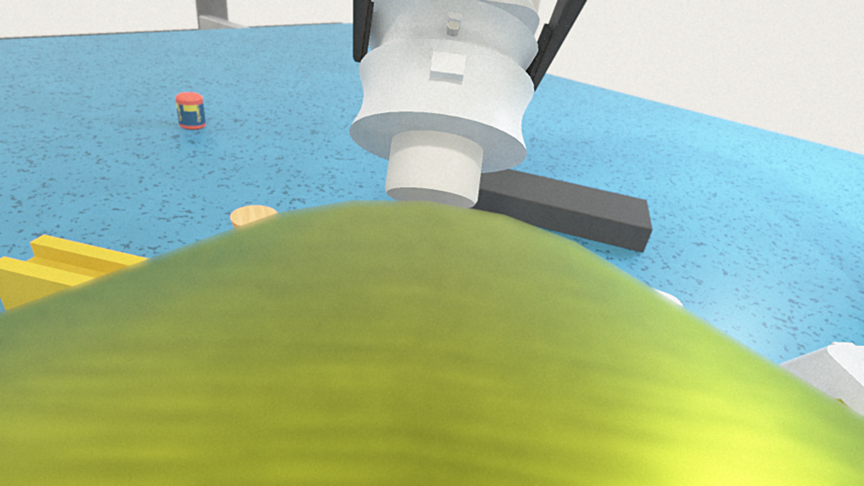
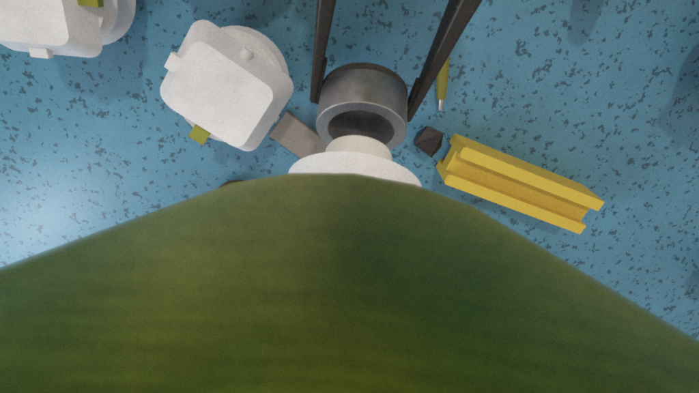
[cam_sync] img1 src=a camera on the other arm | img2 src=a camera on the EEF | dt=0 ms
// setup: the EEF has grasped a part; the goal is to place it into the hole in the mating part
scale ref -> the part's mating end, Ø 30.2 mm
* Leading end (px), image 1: (430, 199)
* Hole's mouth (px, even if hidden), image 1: (425, 241)
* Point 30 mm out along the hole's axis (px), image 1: (434, 152)
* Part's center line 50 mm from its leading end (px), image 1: (450, 54)
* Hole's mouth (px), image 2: (360, 131)
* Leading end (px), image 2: (358, 153)
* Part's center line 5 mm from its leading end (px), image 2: (357, 163)
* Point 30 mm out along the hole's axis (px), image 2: (355, 188)
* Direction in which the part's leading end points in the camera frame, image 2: [0.12, -0.89, 0.43]
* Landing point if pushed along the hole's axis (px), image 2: (361, 128)
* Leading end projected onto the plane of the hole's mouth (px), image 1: (426, 240)
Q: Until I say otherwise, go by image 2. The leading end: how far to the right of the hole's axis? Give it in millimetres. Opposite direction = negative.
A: 0
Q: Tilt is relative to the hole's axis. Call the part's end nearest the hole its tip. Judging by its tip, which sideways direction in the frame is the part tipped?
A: Right
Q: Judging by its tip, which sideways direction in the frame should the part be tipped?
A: Left
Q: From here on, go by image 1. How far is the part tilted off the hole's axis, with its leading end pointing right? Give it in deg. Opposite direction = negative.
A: -2
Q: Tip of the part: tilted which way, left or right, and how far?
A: 2° to the left
